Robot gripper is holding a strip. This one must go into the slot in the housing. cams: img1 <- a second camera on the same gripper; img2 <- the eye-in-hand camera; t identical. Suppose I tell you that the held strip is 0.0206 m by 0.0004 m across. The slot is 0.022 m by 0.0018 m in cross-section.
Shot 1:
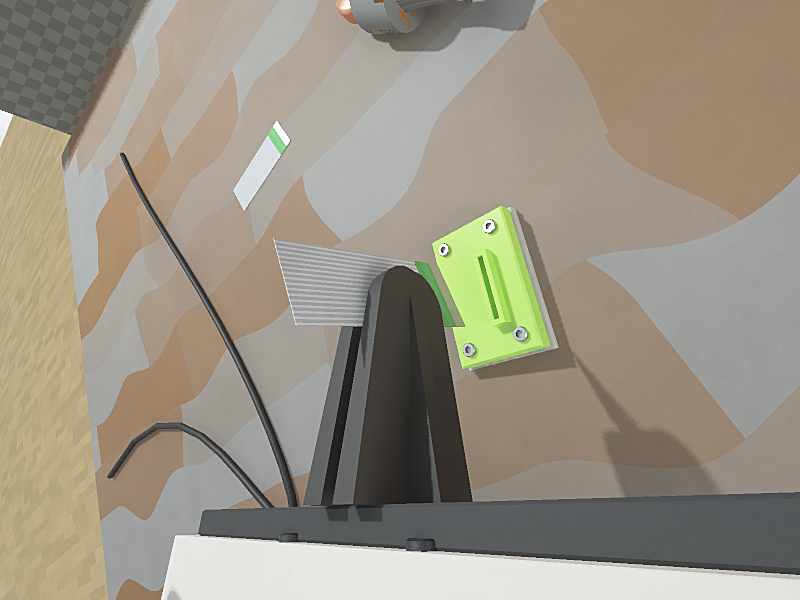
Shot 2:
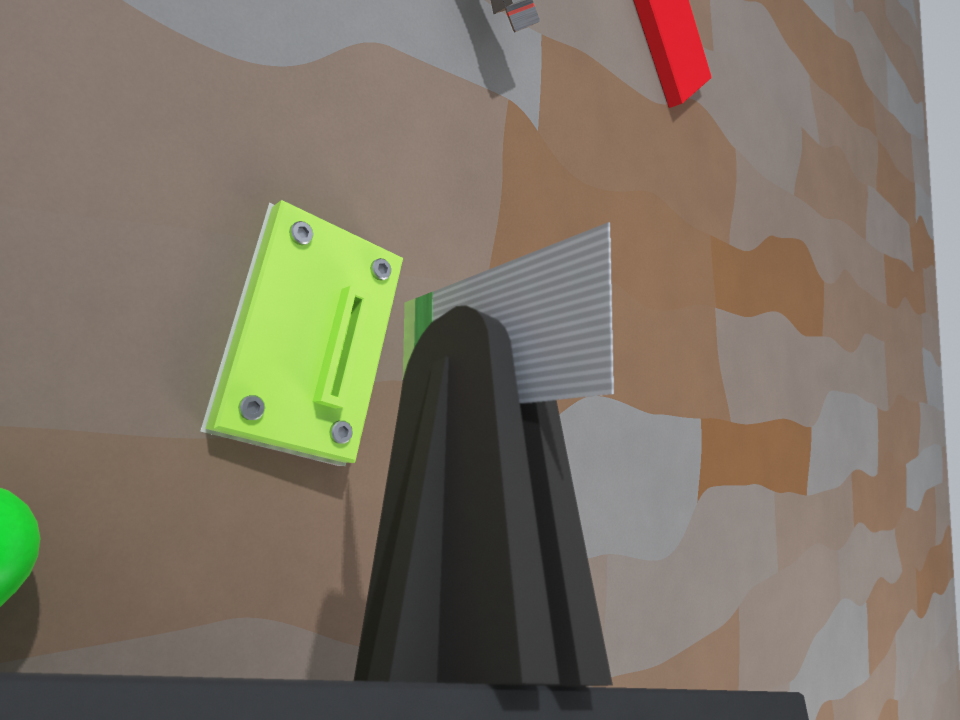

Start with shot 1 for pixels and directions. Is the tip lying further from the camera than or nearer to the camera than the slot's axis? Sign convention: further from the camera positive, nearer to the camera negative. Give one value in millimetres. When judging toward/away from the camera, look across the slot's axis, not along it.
-2.8

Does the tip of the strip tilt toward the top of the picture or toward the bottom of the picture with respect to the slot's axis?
up

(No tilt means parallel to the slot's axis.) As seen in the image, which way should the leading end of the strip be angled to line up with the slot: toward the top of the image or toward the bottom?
bottom

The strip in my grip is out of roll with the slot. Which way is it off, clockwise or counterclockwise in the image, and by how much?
Counterclockwise, by 12°.

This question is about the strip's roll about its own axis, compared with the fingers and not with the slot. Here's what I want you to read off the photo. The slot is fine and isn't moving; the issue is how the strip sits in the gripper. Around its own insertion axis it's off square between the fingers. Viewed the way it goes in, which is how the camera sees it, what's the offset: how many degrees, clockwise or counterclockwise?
12 degrees counterclockwise

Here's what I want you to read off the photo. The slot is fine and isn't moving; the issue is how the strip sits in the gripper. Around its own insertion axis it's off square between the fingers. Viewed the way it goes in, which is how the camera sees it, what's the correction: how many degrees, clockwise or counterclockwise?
12 degrees clockwise

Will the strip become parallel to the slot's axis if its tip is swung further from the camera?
yes

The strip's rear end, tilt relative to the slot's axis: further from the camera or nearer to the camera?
further

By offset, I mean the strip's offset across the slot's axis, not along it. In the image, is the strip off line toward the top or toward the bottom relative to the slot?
Toward the bottom

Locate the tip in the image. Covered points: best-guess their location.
[450, 294]

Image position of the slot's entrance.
[487, 287]

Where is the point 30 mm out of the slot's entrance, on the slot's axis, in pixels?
[431, 276]

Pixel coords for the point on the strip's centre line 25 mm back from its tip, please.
[384, 288]

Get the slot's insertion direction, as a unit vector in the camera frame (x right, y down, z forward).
[0.67, 0.07, 0.74]

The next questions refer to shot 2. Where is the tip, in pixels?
[404, 358]

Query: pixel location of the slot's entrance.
[347, 345]

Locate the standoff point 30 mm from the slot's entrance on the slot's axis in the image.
[427, 326]

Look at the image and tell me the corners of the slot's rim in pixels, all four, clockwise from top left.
[355, 296], [363, 299], [338, 397], [331, 394]

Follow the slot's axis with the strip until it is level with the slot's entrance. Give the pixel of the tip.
[344, 368]

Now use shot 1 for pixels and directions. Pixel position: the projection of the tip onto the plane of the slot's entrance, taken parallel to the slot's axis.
[493, 300]
